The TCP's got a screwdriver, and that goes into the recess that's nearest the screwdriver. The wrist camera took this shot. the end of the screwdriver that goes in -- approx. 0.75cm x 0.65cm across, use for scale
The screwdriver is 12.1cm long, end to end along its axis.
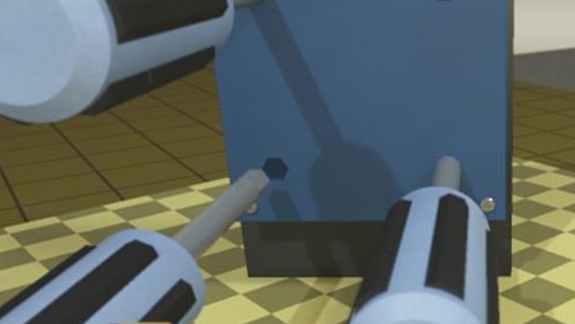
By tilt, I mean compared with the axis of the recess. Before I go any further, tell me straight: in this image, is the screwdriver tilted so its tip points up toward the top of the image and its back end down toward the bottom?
Yes
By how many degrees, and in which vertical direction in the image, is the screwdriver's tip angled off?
2° up
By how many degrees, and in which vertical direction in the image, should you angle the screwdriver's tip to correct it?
2° down
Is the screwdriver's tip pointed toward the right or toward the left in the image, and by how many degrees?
Toward the right, 4°
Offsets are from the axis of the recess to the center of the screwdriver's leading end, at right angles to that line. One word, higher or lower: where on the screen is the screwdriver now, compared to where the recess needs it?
lower
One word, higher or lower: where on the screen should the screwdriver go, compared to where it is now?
higher
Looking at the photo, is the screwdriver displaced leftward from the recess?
Yes
